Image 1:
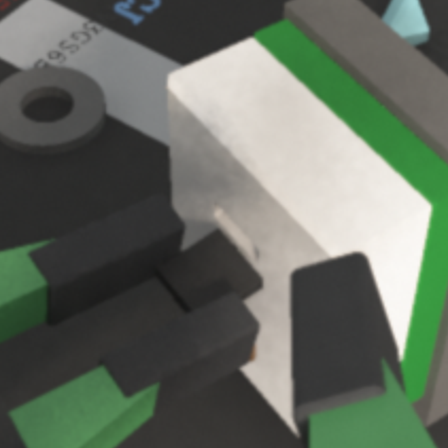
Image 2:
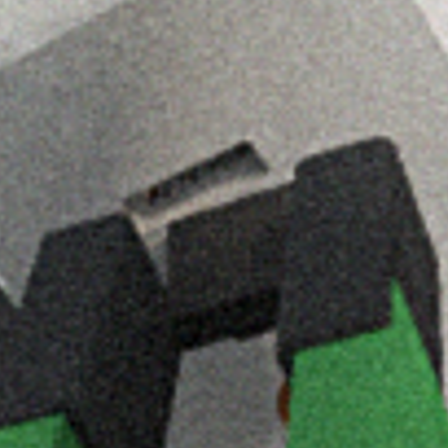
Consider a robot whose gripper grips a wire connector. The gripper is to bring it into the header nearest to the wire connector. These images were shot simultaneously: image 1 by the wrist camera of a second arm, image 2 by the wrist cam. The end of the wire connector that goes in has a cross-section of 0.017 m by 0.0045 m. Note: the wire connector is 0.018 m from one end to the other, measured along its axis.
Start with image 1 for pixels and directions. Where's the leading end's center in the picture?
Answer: [241, 257]
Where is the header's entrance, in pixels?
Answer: [235, 232]
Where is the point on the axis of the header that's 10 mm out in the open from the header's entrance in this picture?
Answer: [199, 251]
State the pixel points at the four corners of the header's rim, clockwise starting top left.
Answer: [214, 201], [258, 249], [258, 264], [214, 216]
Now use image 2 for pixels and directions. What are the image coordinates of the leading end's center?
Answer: [241, 212]
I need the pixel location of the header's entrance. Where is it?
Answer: [193, 187]
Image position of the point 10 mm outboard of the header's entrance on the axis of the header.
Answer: [185, 237]
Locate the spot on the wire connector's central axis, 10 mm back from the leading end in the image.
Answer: [244, 268]
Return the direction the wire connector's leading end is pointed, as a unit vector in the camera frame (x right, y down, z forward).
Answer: [-0.11, -0.58, 0.81]
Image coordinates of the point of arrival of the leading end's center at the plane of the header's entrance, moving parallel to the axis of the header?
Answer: [241, 208]
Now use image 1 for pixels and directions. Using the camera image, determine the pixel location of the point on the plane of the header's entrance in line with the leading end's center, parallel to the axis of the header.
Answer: [244, 255]
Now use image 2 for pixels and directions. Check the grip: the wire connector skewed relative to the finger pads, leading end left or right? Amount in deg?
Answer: 4° left
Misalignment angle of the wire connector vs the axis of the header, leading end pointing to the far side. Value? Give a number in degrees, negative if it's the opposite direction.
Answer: -3
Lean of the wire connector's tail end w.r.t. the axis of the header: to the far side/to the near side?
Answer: far side
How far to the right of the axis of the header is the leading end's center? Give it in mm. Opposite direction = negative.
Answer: +5.7
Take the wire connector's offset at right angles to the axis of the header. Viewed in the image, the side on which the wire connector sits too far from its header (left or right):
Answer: Right
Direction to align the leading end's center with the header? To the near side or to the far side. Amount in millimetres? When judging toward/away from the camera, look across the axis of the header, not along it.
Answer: 1.9 mm to the near side
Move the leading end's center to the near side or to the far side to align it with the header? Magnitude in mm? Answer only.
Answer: 1.9 mm to the near side
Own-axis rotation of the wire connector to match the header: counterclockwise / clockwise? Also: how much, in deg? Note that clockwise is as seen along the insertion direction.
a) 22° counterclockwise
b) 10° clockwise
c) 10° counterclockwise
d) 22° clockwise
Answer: c
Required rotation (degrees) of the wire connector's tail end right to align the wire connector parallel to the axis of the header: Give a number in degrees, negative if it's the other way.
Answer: -6
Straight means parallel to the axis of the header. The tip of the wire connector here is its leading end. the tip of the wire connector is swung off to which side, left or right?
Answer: left
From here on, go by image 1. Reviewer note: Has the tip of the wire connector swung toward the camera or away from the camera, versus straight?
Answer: The tip has swung 3° toward the camera.
